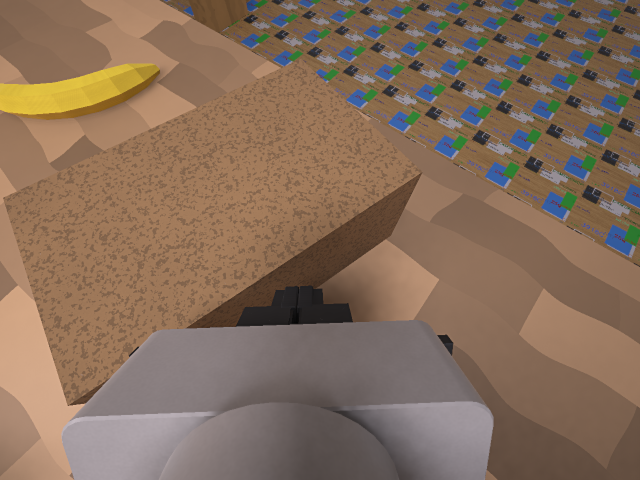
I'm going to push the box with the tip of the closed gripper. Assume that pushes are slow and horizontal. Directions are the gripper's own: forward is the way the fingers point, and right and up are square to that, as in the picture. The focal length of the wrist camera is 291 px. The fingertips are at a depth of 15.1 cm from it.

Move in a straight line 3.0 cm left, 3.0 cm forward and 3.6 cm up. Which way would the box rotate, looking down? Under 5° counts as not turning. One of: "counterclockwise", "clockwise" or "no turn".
no turn

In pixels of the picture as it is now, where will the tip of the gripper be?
(248, 230)

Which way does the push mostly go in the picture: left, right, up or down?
up

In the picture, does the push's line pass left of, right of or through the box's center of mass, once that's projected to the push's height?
Through it
